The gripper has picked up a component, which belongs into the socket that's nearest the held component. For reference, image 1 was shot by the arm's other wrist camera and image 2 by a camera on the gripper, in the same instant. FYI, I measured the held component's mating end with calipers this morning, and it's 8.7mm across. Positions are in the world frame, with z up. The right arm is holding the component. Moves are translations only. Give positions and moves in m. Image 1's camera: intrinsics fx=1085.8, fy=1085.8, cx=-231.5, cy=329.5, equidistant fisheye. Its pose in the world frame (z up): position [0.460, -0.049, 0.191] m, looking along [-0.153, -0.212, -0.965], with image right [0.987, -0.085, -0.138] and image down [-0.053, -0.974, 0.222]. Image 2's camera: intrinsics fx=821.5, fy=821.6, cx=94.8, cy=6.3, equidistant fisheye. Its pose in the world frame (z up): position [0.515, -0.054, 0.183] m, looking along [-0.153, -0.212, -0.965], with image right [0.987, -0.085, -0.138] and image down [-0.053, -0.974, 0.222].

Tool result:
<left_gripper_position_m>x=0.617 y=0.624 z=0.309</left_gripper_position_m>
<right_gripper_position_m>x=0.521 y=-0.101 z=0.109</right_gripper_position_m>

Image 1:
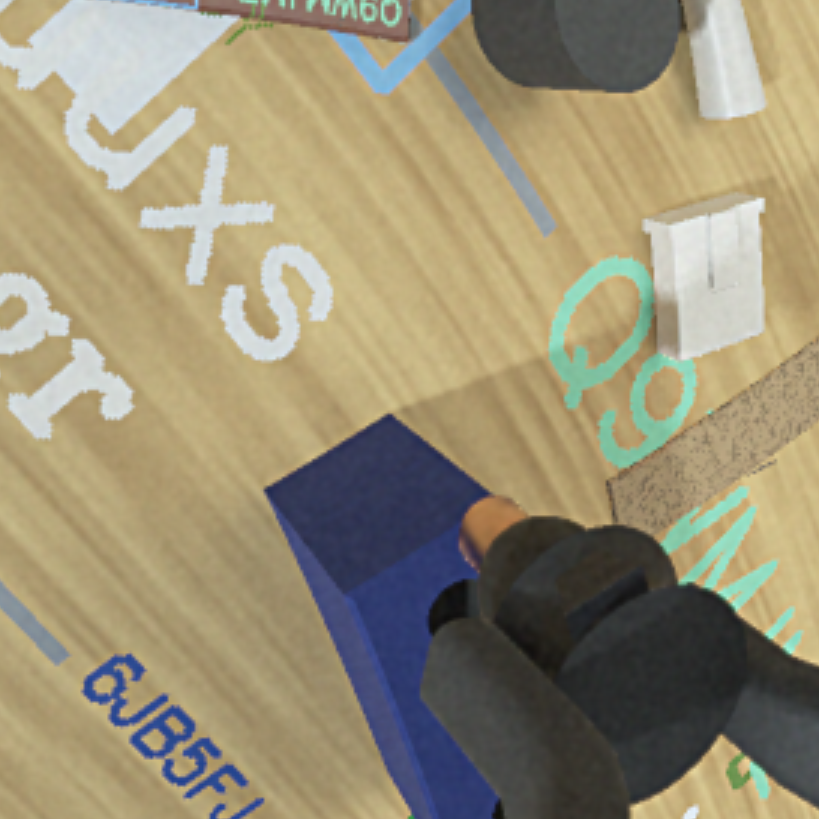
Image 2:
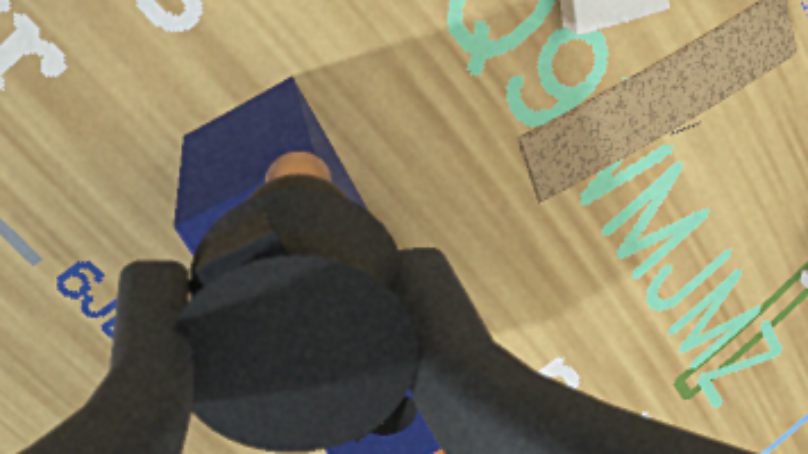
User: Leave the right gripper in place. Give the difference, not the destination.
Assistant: x=0.000 y=0.000 z=0.000
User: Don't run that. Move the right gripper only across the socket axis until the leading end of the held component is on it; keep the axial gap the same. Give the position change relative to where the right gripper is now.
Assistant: x=-0.001 y=-0.012 z=0.000
